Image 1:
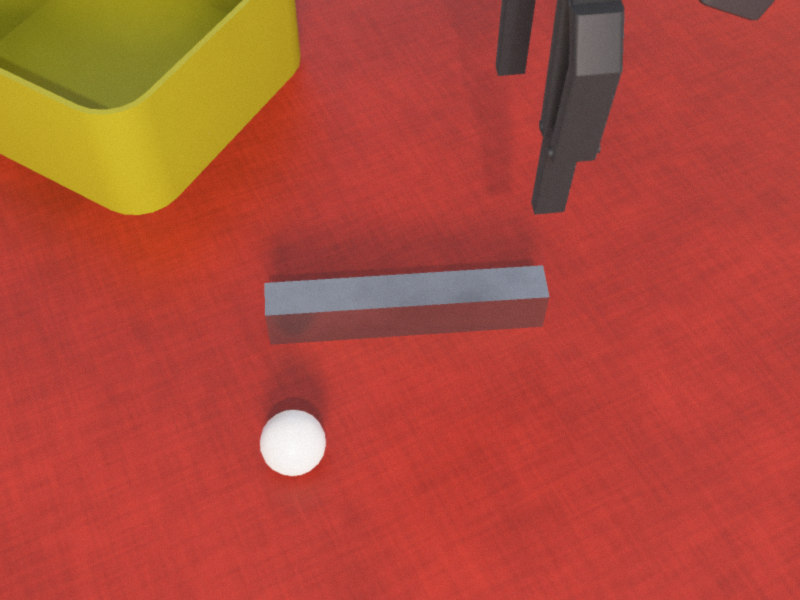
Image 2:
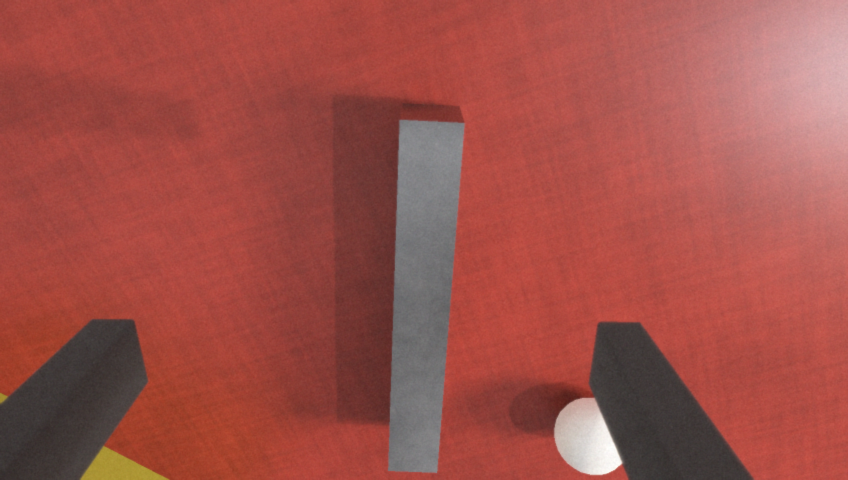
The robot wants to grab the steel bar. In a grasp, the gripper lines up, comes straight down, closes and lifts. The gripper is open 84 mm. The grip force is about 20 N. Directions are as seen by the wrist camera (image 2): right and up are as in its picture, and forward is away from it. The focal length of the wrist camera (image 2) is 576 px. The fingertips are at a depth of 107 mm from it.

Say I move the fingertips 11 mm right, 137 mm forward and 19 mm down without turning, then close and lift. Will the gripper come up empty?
No

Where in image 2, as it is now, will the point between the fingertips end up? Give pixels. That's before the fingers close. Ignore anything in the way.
(425, 333)
